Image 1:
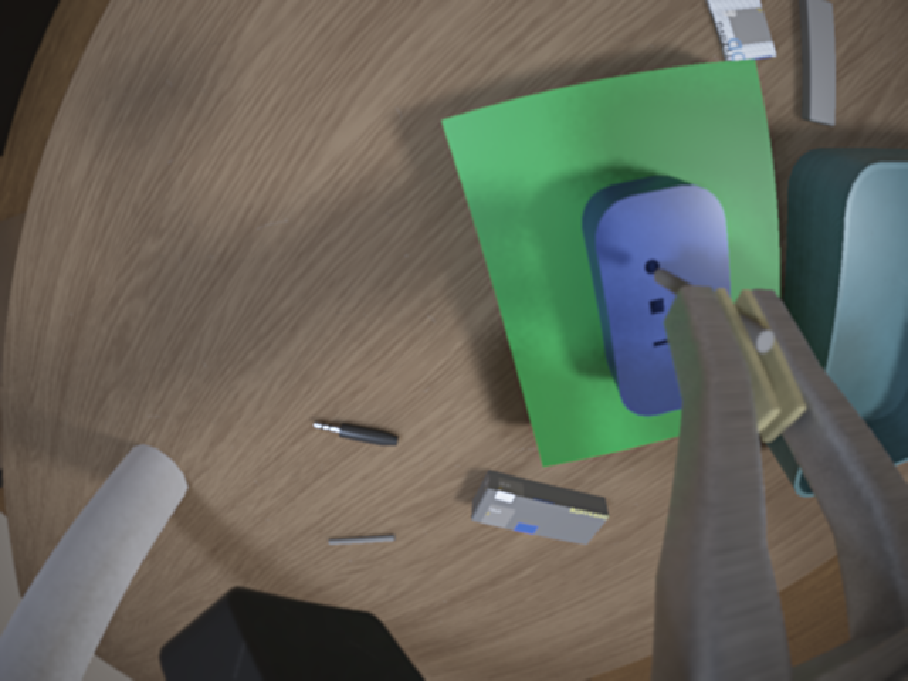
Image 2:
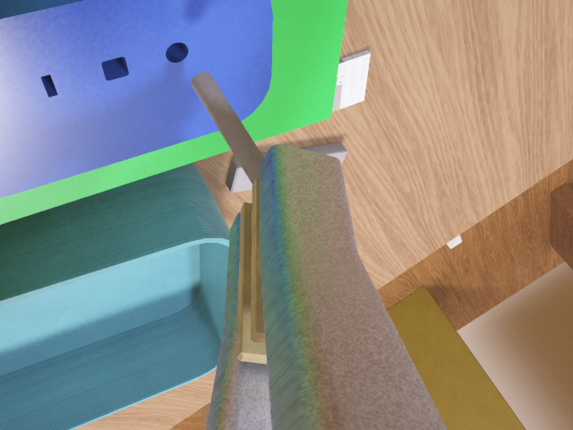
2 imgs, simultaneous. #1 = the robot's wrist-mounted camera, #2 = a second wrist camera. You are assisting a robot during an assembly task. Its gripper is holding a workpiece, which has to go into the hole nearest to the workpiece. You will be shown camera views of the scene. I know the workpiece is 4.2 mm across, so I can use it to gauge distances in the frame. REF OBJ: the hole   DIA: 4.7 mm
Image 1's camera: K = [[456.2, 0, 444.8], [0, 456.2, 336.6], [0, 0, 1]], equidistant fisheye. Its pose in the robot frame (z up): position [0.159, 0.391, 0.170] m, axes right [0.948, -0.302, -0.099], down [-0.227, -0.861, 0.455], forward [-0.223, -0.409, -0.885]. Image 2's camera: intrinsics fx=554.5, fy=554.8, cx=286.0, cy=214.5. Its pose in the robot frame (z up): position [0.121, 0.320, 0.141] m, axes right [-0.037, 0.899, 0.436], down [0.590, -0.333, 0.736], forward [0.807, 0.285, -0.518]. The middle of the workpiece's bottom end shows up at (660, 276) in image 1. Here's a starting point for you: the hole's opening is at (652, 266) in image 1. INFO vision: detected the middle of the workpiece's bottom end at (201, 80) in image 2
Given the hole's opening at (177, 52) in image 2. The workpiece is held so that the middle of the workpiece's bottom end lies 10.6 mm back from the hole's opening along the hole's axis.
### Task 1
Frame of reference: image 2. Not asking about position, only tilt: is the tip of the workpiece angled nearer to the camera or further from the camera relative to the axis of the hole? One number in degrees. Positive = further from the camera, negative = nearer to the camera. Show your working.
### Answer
If it were straight, the workpiece would be seen about 43° from end-on
It's seen about 51° from end-on
Its rear end leans 51 - 43 = 8° further from the camera, so its tip points nearer to the camera
Answer: -8
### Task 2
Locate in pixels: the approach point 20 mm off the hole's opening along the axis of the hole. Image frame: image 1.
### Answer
(676, 293)
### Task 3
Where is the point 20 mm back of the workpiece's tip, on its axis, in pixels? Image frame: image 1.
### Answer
(698, 298)
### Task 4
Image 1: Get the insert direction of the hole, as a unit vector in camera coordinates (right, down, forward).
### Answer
[0.10, -0.46, 0.88]
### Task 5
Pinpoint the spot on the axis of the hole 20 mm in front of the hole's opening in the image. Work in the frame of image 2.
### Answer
(214, 117)
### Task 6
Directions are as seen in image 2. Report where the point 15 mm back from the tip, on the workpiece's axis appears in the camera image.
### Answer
(237, 137)
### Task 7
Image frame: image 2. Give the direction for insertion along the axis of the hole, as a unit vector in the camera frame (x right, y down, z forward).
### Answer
[-0.44, -0.74, 0.52]
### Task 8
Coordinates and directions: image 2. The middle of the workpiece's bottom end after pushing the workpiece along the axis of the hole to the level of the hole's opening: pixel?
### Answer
(182, 47)
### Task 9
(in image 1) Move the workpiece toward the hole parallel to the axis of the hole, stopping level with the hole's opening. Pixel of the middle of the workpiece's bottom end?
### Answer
(648, 263)
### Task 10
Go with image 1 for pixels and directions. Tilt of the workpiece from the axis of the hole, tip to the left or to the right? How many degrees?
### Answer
left, 6 deg
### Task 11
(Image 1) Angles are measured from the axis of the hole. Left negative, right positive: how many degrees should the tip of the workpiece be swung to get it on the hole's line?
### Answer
6°
